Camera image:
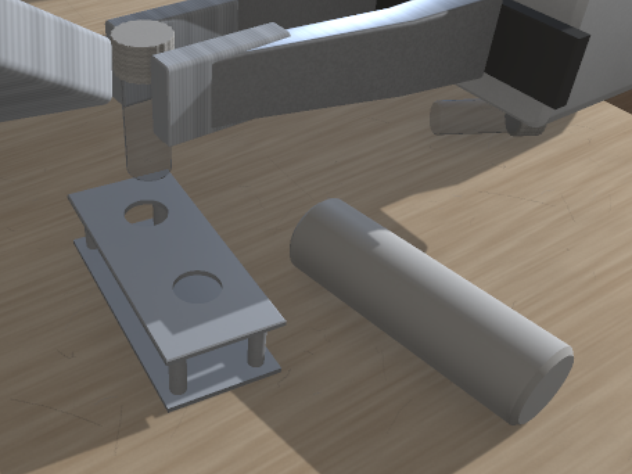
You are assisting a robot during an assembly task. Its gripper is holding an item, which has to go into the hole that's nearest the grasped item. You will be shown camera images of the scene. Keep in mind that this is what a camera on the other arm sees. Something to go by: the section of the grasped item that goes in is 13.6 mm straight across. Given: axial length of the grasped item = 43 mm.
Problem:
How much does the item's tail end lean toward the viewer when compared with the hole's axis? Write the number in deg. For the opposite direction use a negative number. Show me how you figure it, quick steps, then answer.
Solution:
If it were straight, the item would be seen about 56° from end-on
It's seen about 56° from end-on
Its tail end leans 56 - 56 = 0°
Answer: 0
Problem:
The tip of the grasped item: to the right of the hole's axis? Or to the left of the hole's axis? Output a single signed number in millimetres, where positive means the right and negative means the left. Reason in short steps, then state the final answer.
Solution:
Bottom at (149, 169), hole at (146, 213)
Gap along the axis ≈ 15.5 mm
Pushed straight in, it lands at (151, 211)
Its miss has a component of 5.1 px to the right
Scale that way ≈ 3.17 px/mm
Offset = 5.1 / 3.17 = 1.6 mm
Answer: 1.6
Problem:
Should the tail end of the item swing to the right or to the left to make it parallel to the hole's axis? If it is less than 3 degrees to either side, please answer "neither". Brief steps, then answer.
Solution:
Bottom at (149, 169)
30 mm back along its center line: (144, 78)
If it were straight, that would be at (144, 78)
The difference has a component of 0.0 px to the left
At about 3.61 px/mm, that's 0.0 / 3.61 = 0.0 mm
Its tail end leans asin(0.0 / 30) = 0° that way
Answer: neither
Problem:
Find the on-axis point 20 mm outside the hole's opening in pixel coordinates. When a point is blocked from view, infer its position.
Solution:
(143, 159)
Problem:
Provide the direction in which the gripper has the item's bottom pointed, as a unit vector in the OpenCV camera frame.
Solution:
[-0.01, 0.73, 0.68]
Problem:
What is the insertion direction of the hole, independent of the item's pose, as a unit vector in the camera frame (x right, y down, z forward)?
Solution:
[-0.01, 0.73, 0.68]
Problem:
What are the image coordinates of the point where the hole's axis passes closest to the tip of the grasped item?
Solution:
(144, 171)
